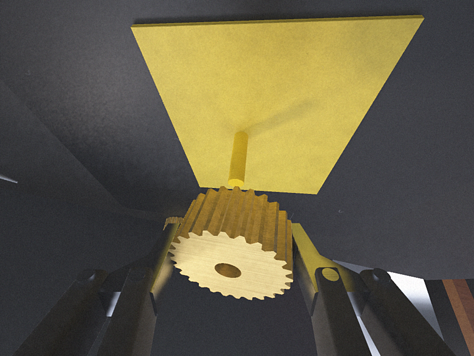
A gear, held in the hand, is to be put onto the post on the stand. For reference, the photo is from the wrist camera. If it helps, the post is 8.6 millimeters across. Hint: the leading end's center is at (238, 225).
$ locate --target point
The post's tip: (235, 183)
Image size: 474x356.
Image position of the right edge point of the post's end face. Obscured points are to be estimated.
(244, 184)

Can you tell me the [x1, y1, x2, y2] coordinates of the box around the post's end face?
[227, 178, 244, 187]

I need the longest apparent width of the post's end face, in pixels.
16 px

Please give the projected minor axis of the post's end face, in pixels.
8 px

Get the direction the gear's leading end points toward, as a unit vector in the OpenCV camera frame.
[0.21, -0.61, 0.77]

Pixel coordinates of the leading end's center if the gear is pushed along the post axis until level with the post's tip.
(243, 176)

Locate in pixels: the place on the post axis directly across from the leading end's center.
(230, 229)

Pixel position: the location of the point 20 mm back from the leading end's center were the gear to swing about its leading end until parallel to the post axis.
(233, 277)

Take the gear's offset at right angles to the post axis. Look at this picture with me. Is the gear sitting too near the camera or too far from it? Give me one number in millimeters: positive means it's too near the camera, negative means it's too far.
+8 mm

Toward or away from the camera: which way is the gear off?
Toward the camera

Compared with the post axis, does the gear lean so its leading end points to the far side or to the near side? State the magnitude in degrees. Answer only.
far side, 19.4°

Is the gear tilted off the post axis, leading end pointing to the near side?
no

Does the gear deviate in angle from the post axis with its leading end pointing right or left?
right
